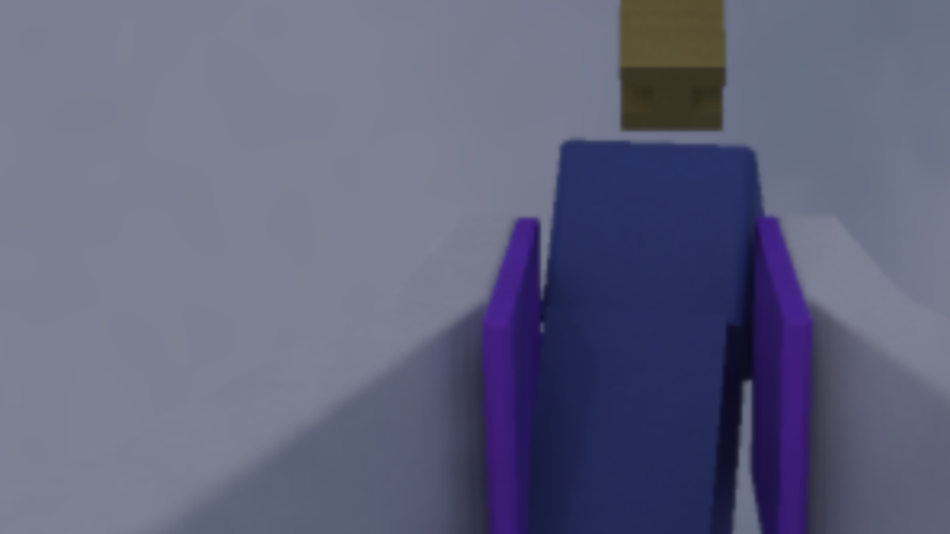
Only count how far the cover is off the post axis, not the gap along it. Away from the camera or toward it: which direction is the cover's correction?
Away from the camera.

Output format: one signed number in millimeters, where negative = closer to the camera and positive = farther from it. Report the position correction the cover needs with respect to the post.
1.2

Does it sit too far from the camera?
No.

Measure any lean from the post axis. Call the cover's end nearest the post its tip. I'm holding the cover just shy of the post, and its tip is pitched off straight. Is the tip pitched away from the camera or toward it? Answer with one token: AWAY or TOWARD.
TOWARD

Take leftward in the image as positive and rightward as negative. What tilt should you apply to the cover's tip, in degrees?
5.6°

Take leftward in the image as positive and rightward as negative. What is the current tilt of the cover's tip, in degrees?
-5.6°

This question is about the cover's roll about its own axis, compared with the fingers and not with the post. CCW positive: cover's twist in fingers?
+6.8°

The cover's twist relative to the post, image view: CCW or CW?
CCW

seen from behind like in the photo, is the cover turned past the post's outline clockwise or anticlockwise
anticlockwise

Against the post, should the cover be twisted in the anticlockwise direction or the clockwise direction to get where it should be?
clockwise
